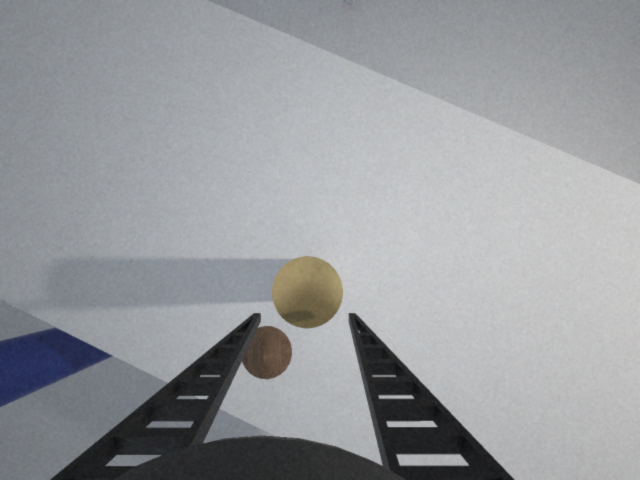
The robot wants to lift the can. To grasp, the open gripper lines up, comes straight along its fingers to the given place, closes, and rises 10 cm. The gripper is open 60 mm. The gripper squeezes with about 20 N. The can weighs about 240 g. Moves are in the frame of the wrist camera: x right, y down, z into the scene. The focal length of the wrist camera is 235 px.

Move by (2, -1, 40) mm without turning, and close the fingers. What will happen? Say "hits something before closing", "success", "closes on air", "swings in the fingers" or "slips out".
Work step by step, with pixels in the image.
Open fingertips: (274, 301) and (344, 301)
Their height above the table: 107 mm
Way in: clear.
The fingers overlap it by 29 mm from their tips.
Width at the pads: 49 mm
Once gripped, the pads press on it about 20° from head-on.
Weight: about 240 g
Center of mass: (310, 283)
The pads can hold that.
Answer: success

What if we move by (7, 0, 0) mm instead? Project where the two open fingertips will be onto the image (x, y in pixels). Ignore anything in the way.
(270, 317) and (357, 317)

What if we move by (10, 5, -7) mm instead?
(273, 329) and (365, 329)

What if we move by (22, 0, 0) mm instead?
(293, 317) and (380, 317)

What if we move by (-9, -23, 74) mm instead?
(270, 269) and (330, 269)

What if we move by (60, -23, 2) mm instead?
(347, 282) and (434, 282)

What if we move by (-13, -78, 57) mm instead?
(262, 212) and (327, 212)

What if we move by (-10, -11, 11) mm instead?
(251, 297) and (333, 297)
